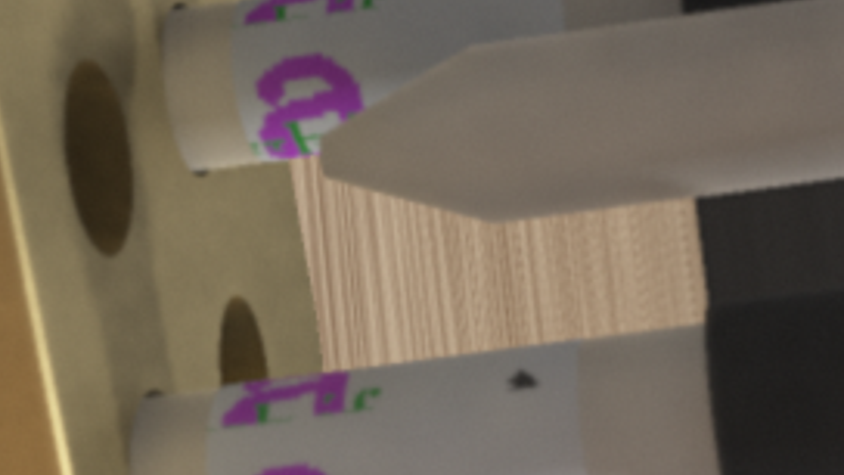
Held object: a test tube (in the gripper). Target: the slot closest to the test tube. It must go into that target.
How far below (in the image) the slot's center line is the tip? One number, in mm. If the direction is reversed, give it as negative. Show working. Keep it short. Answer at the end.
Tip at (324, 156), slot at (99, 157)
Gap along the axis ≈ 11.0 mm
Pushed straight in, it lands at (135, 182)
Its miss has a component of 30.0 px toward the bottom of the picture
Scale that way ≈ 17.97 px/mm
Offset = 30.0 / 17.97 = 1.7 mm
Answer: +1.7

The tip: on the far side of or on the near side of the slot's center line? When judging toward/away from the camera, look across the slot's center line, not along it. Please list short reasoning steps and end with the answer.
Tip at (324, 156), slot at (99, 157)
Gap along the axis ≈ 11.0 mm
Pushed straight in, it lands at (135, 182)
Its miss has a component of 32.8 px to the far side
Scale that way ≈ 5.84 px/mm
Offset = 32.8 / 5.84 = 5.6 mm
Answer: far side

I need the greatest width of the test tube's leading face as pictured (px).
45

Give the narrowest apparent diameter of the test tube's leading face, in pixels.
11

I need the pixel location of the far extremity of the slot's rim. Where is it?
(131, 153)

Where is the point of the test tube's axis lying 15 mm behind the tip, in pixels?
(585, 120)

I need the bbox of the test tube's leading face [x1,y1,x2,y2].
[318, 134, 331, 178]

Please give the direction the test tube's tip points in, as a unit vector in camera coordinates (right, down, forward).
[-0.99, 0.14, 0.05]

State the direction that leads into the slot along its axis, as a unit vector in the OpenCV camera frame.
[-0.99, 0.14, 0.05]

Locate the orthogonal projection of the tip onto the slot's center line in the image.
(296, 130)

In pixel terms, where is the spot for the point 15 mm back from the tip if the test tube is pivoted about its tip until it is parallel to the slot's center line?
(585, 120)
